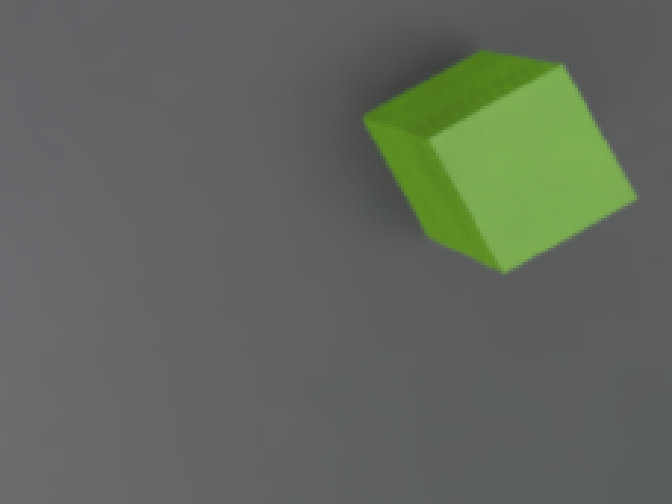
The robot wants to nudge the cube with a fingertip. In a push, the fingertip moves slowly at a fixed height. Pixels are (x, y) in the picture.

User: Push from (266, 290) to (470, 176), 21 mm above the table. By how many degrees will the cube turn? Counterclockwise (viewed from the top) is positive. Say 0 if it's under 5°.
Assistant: 0
